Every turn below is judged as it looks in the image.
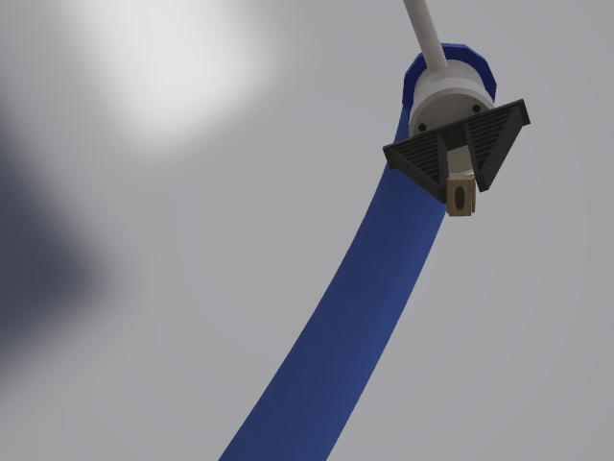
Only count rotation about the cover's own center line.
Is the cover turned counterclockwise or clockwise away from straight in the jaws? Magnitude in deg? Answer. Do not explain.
Clockwise, 17 deg
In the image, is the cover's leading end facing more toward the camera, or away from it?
Toward
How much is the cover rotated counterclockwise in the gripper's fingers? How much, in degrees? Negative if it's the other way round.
-17
